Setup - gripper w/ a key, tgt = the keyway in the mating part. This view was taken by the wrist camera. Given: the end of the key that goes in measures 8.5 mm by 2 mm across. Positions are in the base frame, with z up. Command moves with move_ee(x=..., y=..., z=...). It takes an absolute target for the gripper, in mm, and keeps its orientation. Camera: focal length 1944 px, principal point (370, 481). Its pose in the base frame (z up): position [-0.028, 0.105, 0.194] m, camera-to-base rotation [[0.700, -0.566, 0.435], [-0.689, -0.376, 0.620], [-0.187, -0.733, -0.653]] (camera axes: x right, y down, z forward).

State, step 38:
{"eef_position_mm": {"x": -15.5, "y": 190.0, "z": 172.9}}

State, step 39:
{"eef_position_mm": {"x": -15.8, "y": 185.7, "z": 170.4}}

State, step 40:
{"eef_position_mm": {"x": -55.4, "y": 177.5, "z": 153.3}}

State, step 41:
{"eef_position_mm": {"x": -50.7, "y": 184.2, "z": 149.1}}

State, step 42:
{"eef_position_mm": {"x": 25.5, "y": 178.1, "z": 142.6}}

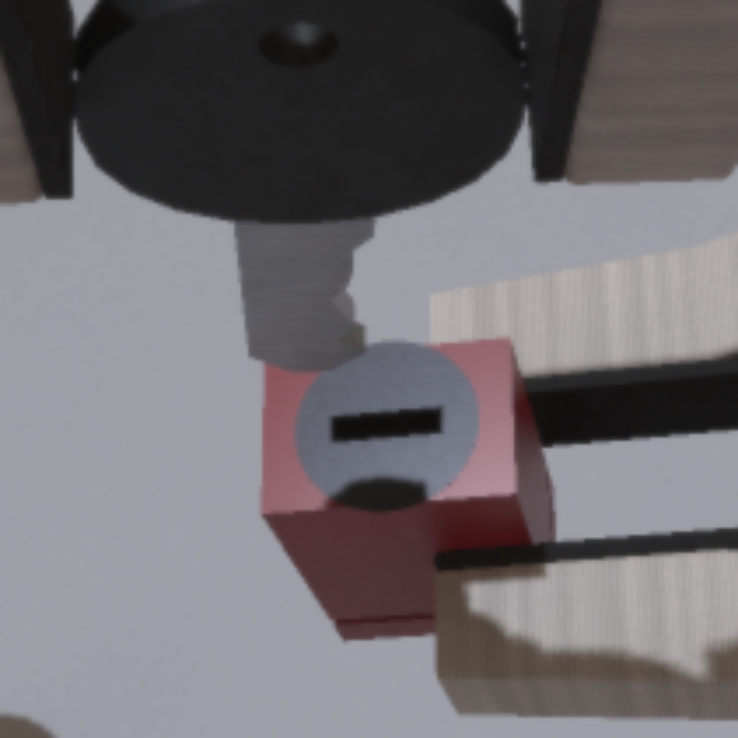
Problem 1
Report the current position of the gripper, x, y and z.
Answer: {"x": 25.5, "y": 178.1, "z": 142.6}
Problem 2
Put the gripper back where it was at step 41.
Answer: move_ee(x=-50.7, y=184.2, z=149.1)
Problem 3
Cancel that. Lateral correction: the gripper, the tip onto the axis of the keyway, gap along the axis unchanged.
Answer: move_ee(x=28.0, y=176.7, z=143.0)
